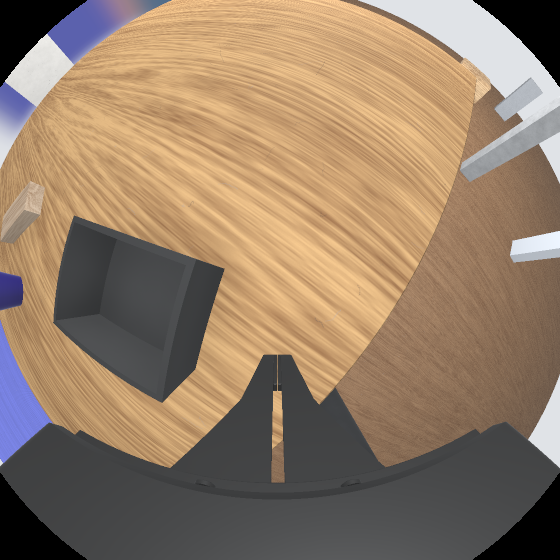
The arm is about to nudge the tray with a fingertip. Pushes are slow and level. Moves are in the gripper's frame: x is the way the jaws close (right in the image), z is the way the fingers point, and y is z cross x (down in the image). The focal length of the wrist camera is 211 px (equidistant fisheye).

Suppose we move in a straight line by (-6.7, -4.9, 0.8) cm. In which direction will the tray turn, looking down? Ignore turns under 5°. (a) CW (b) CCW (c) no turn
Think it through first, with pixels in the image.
The push goes from (277, 357) to (178, 280).
In the image, it goes mostly left.
The center of mass is at (132, 297). Projected to the push's height, it's at (142, 296).
The push's line passes above the center of mass.
Pushing left, above the center of mass, turns it counterclockwise.
Answer: b
